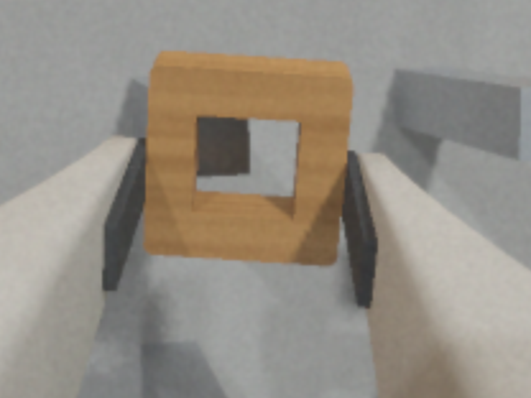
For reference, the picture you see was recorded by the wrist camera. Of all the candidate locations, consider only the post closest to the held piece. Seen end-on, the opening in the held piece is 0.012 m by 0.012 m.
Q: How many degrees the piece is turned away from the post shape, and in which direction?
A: 3.7° clockwise
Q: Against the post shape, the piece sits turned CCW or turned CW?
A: CW
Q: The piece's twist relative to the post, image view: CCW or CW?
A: CW
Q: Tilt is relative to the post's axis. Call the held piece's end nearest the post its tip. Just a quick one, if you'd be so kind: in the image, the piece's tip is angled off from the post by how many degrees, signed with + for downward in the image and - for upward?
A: -10.0°
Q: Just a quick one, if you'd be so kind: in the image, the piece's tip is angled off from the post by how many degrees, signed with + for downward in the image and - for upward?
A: -10.0°
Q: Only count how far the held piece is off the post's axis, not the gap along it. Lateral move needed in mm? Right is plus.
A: -3.1 mm
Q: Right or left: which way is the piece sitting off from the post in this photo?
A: right
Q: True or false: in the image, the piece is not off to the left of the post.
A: True
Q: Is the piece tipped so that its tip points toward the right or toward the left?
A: Its tip points toward the right.
